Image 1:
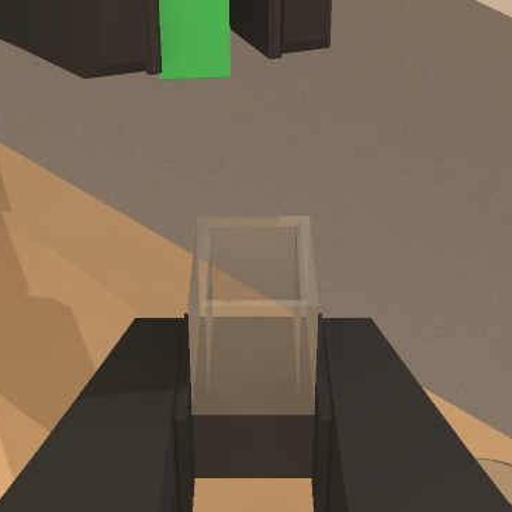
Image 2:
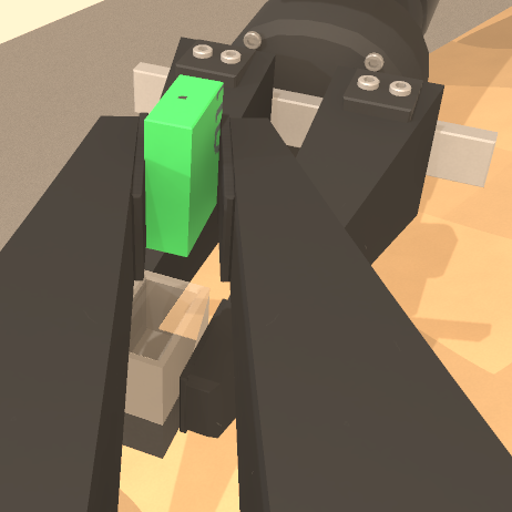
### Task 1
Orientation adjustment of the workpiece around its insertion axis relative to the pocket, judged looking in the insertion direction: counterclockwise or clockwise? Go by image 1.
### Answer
clockwise

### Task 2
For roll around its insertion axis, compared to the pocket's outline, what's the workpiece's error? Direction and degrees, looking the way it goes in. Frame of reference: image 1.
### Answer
Counterclockwise 4°

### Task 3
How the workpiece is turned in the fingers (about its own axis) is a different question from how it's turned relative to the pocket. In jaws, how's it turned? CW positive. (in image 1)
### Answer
+18°

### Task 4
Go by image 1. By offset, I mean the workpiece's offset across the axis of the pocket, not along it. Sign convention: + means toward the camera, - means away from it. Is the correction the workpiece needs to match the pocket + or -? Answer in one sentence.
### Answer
The correction is +.

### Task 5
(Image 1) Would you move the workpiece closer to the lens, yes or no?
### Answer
Yes

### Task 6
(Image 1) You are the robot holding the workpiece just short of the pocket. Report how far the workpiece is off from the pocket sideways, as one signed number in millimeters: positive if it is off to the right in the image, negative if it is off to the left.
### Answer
-6 mm
